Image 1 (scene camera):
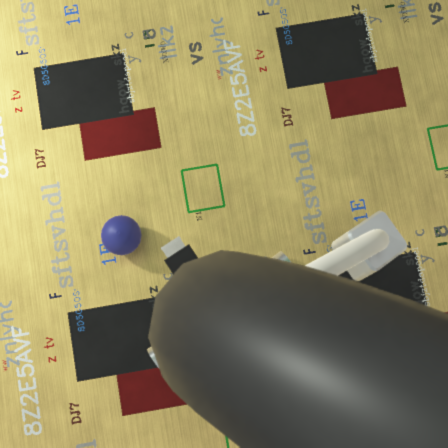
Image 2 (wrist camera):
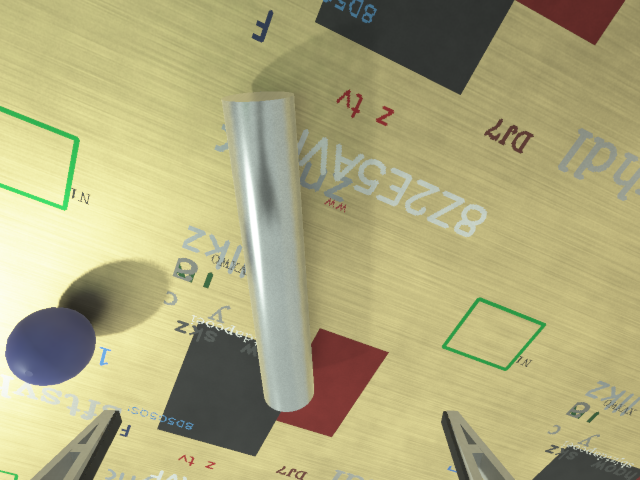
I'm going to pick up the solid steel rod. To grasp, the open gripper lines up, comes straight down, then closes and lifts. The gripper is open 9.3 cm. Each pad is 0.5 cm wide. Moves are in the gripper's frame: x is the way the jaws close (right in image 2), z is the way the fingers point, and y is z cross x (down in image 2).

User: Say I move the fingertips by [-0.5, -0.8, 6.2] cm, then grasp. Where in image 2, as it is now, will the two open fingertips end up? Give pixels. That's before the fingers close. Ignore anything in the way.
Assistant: [169, 279] and [393, 280]

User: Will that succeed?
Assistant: No

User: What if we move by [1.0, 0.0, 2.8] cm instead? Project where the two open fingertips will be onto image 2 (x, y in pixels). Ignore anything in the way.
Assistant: [183, 348] and [447, 349]

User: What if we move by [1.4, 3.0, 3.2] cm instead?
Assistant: [208, 401] and [445, 402]
